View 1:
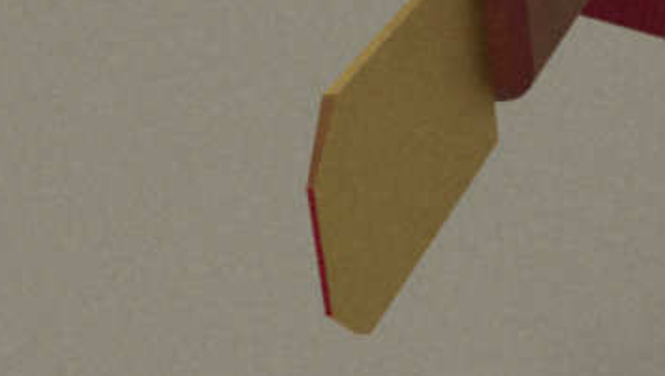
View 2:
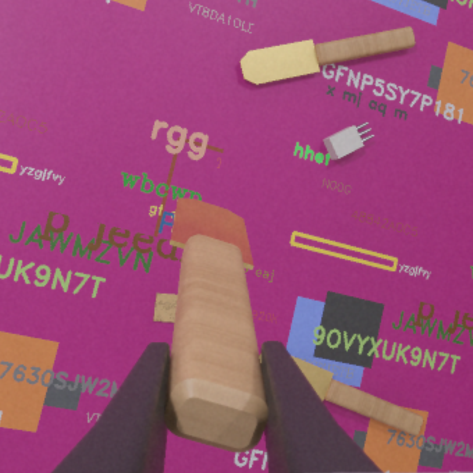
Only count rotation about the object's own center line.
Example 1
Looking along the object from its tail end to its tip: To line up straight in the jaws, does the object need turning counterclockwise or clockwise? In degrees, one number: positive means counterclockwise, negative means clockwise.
19
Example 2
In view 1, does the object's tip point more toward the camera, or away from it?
toward
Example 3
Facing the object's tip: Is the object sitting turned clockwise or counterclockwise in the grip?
counterclockwise
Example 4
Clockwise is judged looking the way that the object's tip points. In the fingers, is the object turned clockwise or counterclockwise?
clockwise
